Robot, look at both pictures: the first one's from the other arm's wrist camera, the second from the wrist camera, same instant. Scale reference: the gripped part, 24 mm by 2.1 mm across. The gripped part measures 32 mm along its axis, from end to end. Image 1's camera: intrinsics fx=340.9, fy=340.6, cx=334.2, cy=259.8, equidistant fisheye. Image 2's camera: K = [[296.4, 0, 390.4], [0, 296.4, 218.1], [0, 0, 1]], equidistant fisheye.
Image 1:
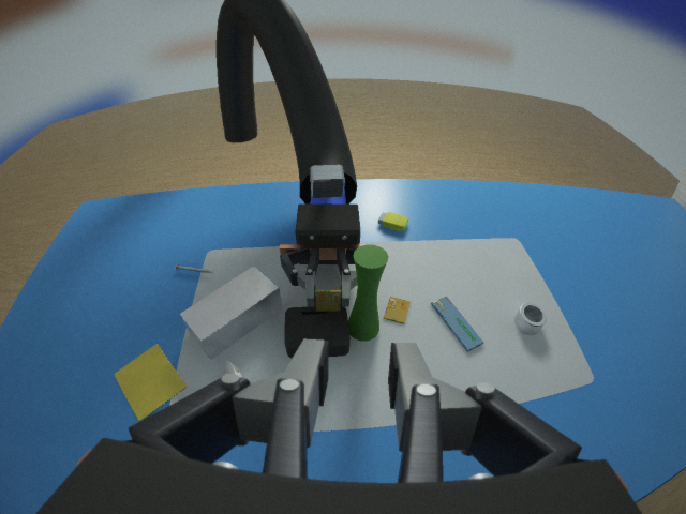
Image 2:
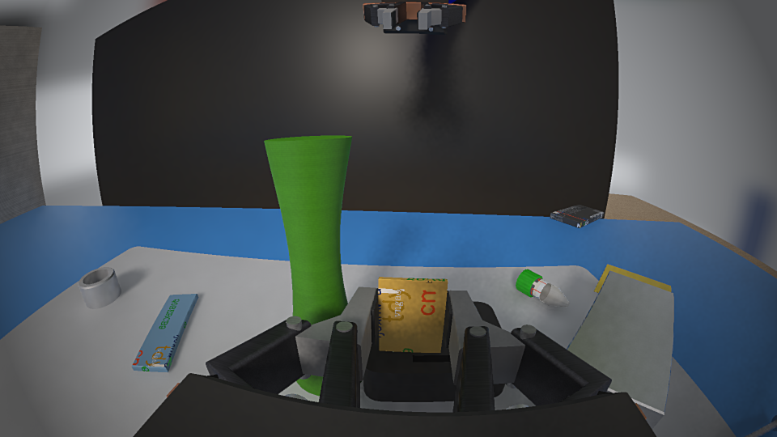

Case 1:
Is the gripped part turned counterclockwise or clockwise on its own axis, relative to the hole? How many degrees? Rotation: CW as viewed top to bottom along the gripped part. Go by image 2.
3° clockwise

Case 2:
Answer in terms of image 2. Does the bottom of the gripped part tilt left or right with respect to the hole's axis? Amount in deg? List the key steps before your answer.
Bottom at (409, 350)
30 mm back along its center line: (412, 284)
If it were straight, that would be at (414, 287)
The difference has a component of 1.9 px left
At about 2.89 px/mm, that's 1.9 / 2.89 = 0.7 mm
Its top leans asin(0.7 / 30) = 1° that way, so its bottom points right
=> 1° right

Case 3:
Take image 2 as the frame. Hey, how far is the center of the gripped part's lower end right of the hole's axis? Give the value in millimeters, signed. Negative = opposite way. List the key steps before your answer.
Bottom at (409, 350), hole at (444, 358)
Gap along the axis ≈ 3.9 mm
Pushed straight in, it lands at (409, 357)
Its miss has a component of 35.2 px left
Scale that way ≈ 2.48 px/mm
Offset = 35.2 / 2.48 = 14.2 mm
=> -14.2

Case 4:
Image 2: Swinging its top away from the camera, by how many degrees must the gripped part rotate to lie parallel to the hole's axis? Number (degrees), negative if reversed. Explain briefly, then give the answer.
If it were straight, the gripped part would be seen about 46° from end-on
It's seen about 51° from end-on
Its top leans 51 - 46 = 5° away from the camera, so its bottom points towards the camera
=> -5
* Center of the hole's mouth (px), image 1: (314, 312)
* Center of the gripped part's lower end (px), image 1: (328, 310)
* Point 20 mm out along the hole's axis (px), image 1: (313, 300)
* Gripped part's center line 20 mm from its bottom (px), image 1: (328, 298)
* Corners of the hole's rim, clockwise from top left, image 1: (301, 311), (326, 310), (327, 313), (301, 314)
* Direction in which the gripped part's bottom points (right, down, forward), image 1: [-0.02, 0.67, 0.74]
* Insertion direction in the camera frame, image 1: [0.00, 0.73, 0.69]
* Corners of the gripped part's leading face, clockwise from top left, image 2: (379, 347), (440, 350), (440, 353), (379, 350)
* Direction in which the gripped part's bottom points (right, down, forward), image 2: [-0.01, 0.97, 0.24]
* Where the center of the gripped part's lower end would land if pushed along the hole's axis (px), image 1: (328, 312)
